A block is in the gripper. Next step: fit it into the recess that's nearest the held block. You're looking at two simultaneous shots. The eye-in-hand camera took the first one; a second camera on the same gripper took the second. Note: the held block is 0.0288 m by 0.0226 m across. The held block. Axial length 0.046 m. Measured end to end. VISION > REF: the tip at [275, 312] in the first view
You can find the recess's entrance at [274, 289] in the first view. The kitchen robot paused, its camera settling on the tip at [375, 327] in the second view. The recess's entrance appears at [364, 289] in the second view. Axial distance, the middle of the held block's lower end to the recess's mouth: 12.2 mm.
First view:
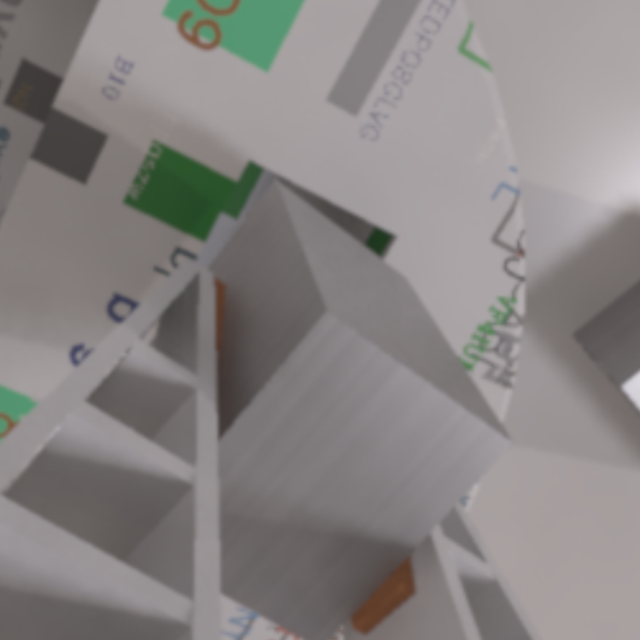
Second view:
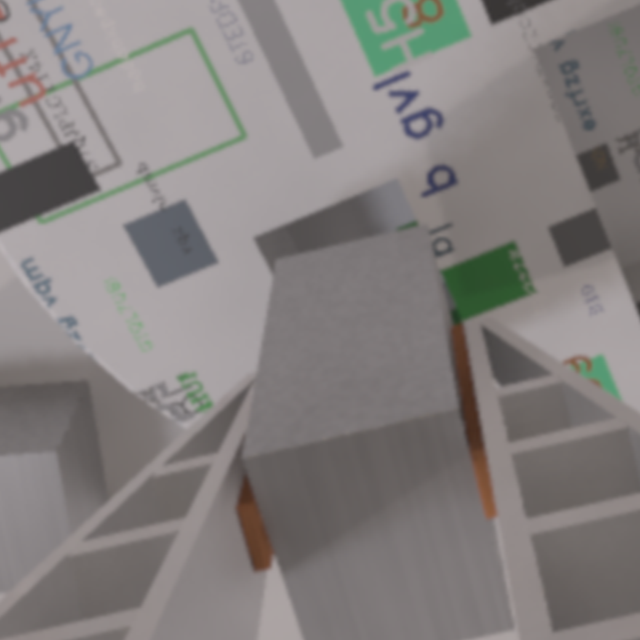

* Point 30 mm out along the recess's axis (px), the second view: [366, 394]
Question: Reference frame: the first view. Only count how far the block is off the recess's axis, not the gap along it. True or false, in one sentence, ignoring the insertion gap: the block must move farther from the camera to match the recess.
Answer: True, it must move farther from the camera.
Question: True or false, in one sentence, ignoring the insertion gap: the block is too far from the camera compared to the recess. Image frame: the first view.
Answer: False, it is not too far from the camera.
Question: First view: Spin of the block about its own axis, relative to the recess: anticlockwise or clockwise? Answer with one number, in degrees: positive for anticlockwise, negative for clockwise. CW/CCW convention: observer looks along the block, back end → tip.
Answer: -9
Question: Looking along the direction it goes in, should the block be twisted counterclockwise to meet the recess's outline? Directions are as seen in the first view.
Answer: Yes.
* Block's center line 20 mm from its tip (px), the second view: [378, 404]
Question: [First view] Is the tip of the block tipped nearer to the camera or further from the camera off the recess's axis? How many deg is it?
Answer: 0°
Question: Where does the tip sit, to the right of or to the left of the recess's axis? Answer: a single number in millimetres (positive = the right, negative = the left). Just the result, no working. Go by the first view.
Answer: -0.6
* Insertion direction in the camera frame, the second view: [-0.04, -0.29, 0.96]
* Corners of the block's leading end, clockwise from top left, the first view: [275, 179], [406, 277], [276, 431], [145, 347]
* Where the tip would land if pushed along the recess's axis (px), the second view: [373, 289]
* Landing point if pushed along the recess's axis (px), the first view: [267, 282]
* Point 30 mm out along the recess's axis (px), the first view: [297, 375]
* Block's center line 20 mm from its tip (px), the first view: [292, 374]
